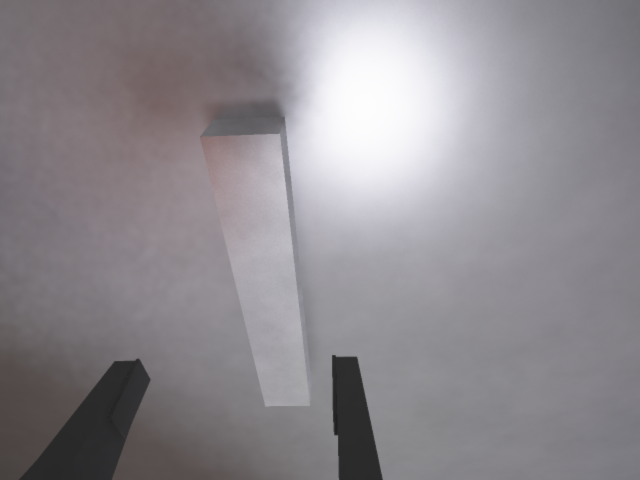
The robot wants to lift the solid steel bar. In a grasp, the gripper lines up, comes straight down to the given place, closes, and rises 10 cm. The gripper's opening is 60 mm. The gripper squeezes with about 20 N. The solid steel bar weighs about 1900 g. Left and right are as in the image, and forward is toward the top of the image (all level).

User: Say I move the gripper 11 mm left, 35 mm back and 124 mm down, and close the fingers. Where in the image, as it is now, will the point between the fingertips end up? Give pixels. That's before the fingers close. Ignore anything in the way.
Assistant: [265, 234]

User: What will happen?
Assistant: It swings in the fingers, since they grip too far from its center of mass.

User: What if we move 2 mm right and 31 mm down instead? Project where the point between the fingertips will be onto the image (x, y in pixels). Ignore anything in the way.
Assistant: [259, 296]

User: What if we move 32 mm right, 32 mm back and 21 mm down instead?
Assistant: [334, 371]

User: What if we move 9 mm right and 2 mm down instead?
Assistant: [265, 362]
